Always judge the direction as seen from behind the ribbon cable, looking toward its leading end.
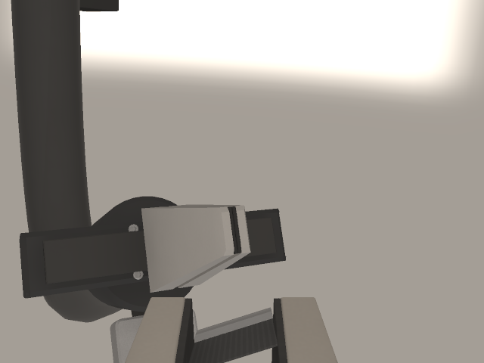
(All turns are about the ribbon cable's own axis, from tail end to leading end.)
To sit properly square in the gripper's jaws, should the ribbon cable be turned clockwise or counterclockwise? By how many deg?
clockwise, 18 deg

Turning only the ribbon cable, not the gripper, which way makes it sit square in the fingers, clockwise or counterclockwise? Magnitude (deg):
clockwise, 18 deg
